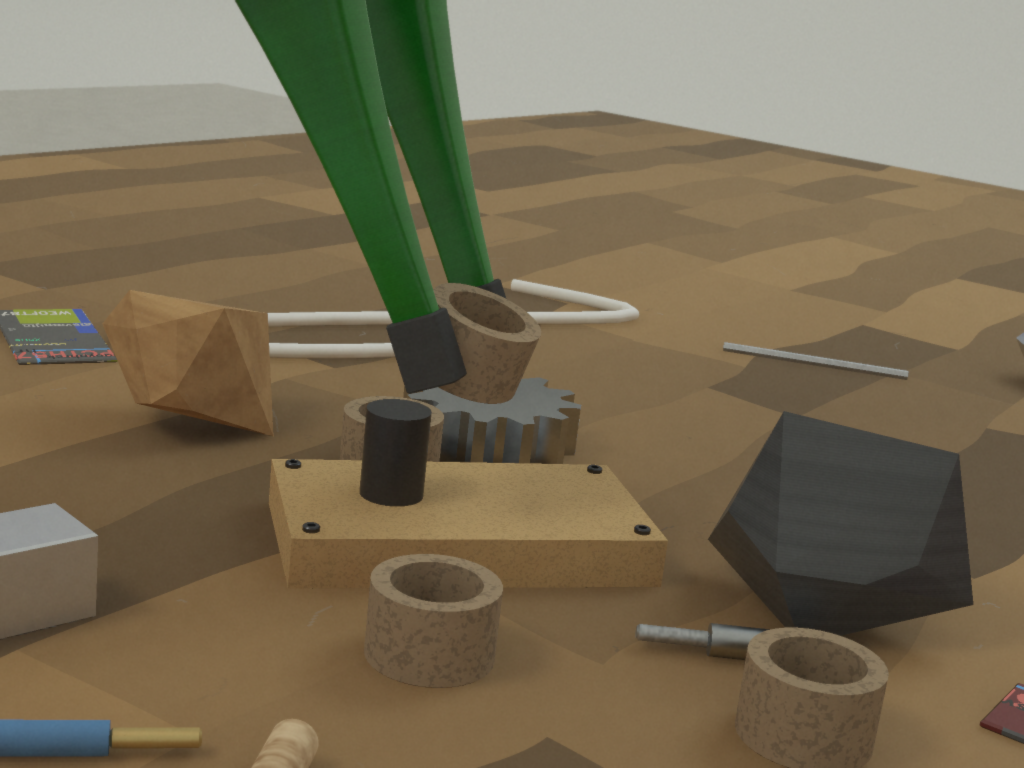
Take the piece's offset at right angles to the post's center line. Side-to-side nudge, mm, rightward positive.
-15.6 mm
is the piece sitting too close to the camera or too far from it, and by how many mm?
too far from the camera, 2.9 mm
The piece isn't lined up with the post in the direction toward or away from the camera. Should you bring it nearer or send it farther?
Nearer
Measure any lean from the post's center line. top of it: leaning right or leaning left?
right
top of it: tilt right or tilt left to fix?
left
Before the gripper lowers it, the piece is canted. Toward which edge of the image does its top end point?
Right
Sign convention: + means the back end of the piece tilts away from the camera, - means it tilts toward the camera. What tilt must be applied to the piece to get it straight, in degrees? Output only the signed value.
+7.5
